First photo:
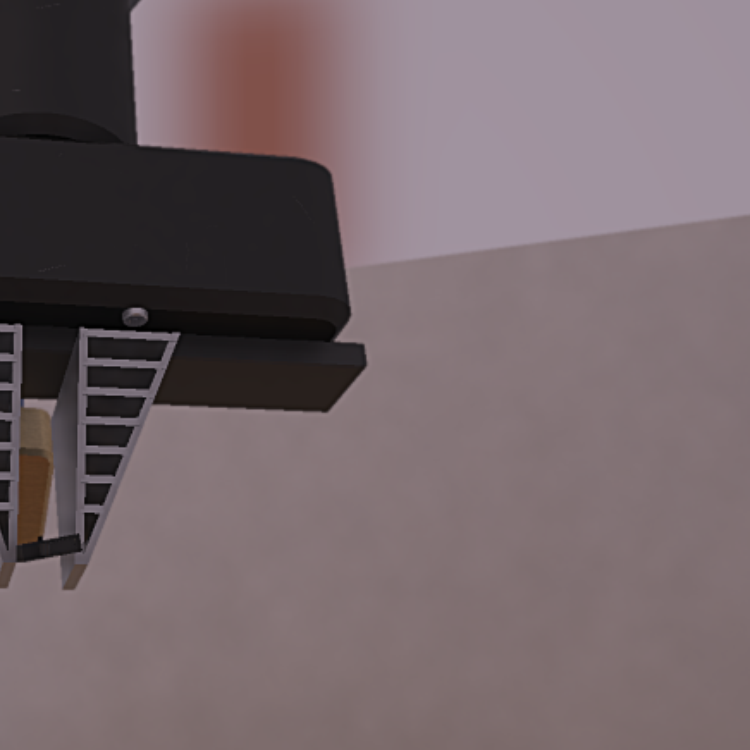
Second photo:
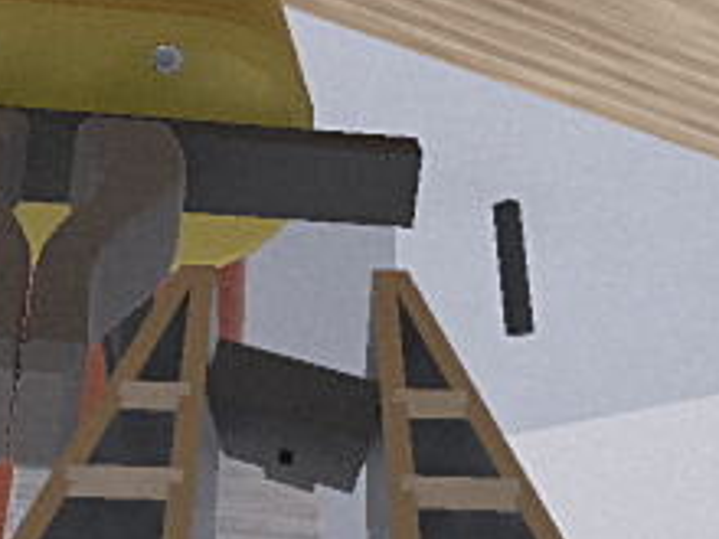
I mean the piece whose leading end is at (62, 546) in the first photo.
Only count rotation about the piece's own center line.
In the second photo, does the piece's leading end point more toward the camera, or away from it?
Away

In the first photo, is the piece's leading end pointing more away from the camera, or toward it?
Toward

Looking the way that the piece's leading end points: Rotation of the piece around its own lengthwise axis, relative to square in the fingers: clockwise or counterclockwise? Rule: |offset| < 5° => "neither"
Clockwise
